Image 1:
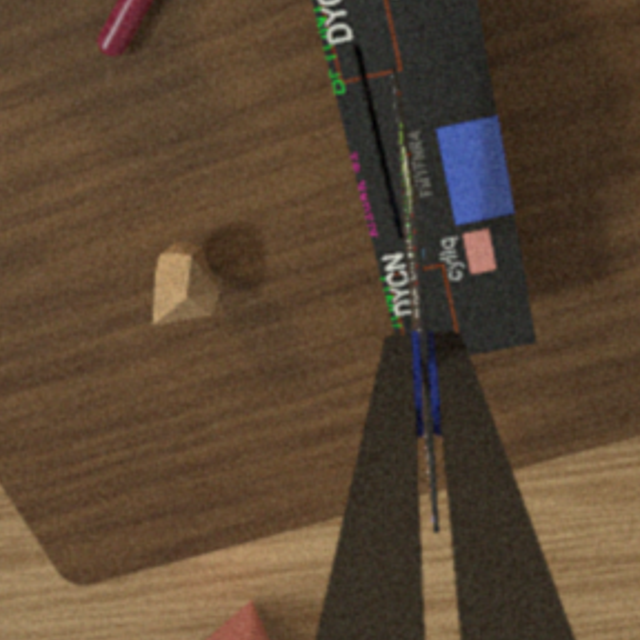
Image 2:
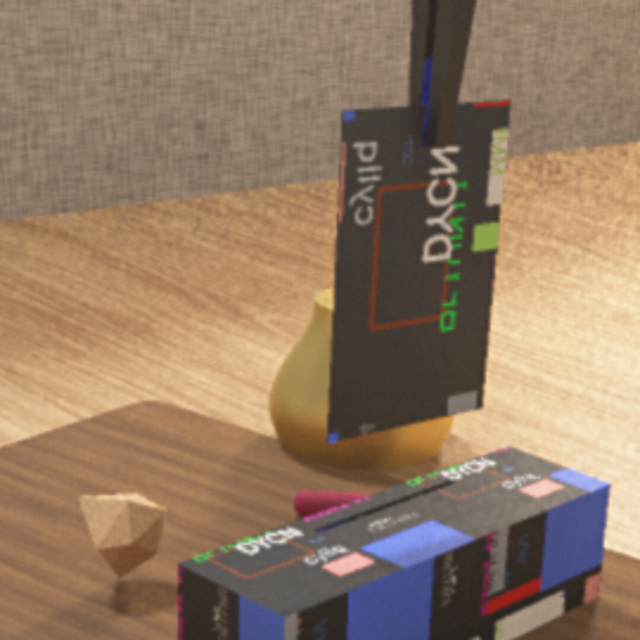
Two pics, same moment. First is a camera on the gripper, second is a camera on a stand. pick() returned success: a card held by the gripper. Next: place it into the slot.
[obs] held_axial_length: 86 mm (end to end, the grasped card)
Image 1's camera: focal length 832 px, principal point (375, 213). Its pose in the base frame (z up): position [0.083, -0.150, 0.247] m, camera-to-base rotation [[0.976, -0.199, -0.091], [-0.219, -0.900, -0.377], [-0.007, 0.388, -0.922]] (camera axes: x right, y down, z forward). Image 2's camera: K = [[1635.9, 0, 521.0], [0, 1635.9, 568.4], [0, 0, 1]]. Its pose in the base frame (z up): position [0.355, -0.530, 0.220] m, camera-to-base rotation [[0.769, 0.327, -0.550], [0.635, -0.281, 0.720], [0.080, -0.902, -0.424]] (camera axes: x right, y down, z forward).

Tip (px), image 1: (401, 173)
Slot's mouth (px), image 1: (380, 147)
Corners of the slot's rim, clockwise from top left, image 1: (354, 49), (360, 47), (404, 236), (398, 237)
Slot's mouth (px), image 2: (387, 505)
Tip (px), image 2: (407, 425)
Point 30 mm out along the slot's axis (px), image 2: (392, 404)
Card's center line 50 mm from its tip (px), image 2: (420, 245)
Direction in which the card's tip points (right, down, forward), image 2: [-0.10, 0.90, 0.43]
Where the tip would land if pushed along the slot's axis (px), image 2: (403, 510)
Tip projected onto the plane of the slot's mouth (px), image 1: (399, 140)
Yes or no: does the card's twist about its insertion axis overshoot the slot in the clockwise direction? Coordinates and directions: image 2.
Yes
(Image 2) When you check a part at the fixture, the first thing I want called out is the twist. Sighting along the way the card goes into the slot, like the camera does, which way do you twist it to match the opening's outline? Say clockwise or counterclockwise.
counterclockwise
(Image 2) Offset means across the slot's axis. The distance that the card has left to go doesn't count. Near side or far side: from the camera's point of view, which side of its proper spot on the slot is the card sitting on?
Near side
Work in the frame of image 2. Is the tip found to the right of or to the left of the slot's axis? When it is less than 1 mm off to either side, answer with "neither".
Right
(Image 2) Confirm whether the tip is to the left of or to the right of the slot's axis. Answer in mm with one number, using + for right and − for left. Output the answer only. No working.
4.3
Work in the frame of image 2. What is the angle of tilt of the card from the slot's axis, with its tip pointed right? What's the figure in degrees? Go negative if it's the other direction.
-1
